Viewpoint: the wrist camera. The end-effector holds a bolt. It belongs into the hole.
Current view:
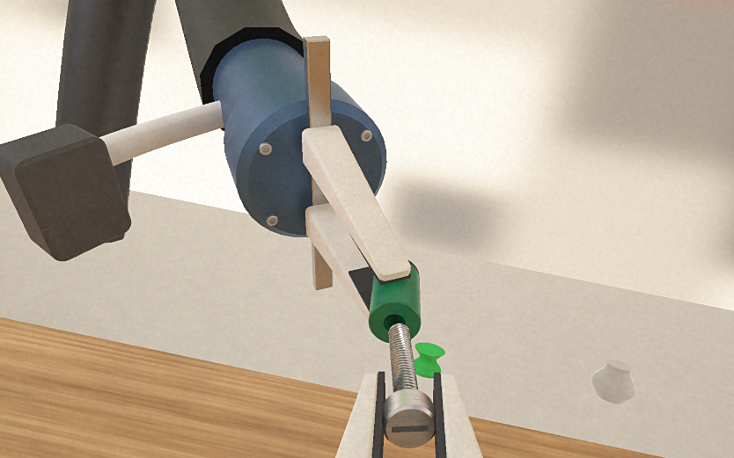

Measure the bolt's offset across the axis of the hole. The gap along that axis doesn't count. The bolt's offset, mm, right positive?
1.3 mm
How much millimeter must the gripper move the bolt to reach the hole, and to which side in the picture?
1.3 mm to the left
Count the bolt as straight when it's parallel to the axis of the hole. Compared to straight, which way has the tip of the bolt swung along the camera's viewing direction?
Away from the camera
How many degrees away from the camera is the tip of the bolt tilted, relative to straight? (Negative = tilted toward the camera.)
6.2°
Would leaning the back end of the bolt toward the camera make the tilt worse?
Yes
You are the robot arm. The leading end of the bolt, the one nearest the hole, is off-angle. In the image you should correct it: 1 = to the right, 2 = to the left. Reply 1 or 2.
1
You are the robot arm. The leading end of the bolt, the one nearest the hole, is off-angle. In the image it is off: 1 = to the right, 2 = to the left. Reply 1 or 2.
2
